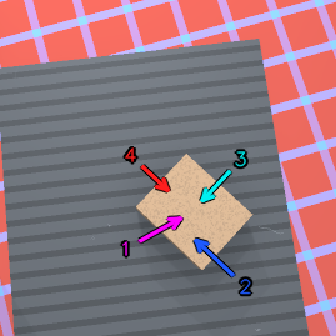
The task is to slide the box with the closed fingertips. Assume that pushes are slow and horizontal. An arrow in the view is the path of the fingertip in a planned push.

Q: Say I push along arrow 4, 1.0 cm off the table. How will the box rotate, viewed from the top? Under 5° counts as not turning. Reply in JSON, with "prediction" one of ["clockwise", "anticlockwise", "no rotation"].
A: {"prediction": "no rotation"}
